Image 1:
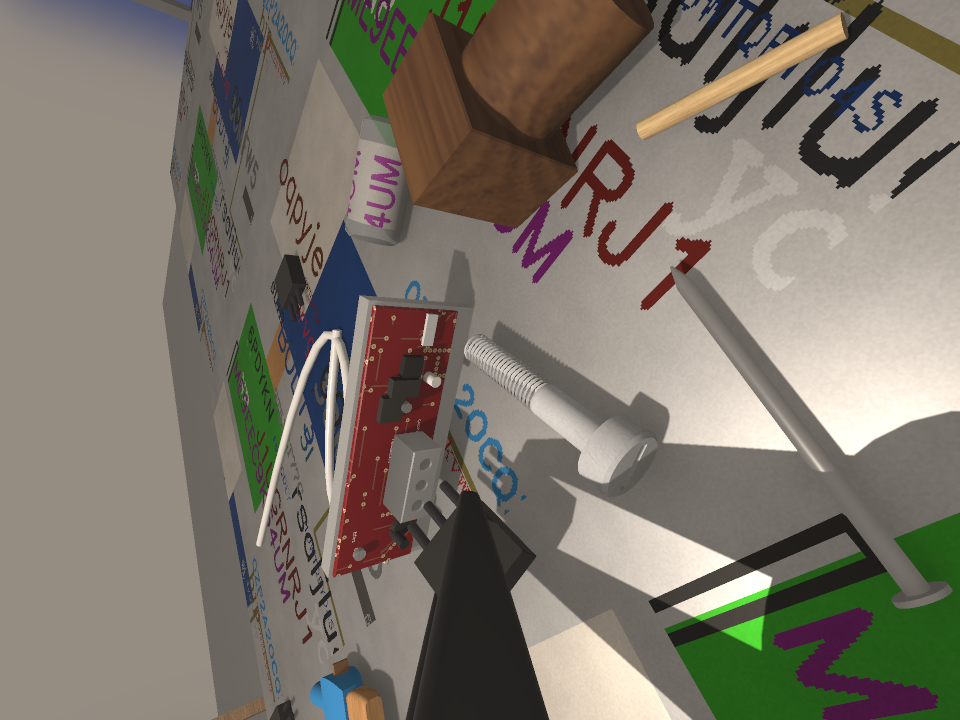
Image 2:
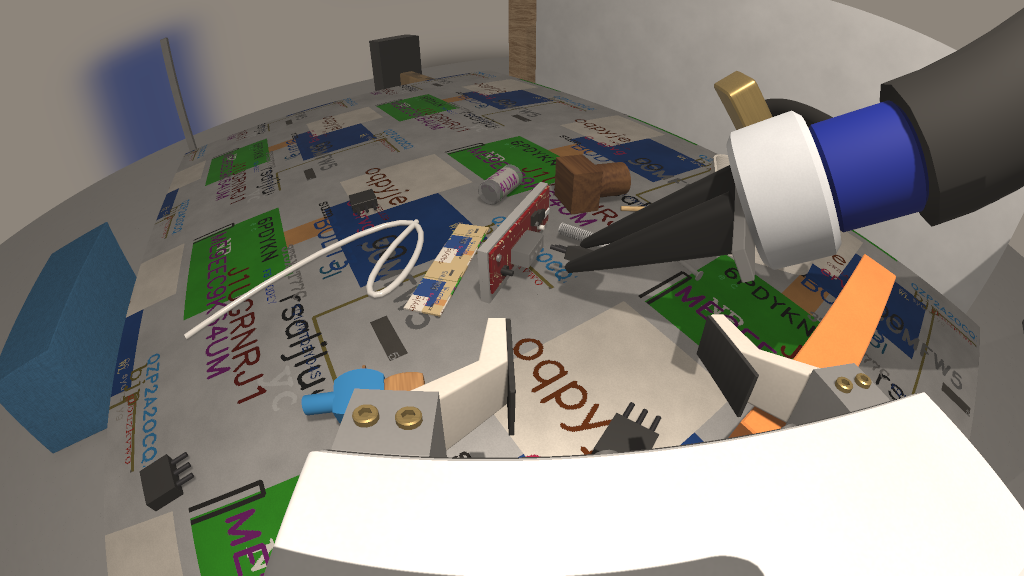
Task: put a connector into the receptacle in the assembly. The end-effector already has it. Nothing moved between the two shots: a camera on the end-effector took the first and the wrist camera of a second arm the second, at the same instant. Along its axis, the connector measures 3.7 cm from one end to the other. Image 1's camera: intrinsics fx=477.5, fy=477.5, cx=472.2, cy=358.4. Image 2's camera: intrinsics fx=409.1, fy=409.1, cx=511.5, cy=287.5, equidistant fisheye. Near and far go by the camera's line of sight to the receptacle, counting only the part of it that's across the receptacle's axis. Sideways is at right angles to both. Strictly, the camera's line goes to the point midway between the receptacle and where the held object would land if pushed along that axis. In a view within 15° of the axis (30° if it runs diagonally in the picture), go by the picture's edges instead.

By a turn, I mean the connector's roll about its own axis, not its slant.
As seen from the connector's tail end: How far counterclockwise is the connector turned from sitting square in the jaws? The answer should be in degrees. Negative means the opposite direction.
-32

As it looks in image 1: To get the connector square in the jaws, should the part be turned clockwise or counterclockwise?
Counterclockwise

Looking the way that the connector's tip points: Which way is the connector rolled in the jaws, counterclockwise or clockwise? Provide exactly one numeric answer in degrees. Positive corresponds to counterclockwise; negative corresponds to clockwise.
-32

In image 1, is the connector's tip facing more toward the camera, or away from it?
Away
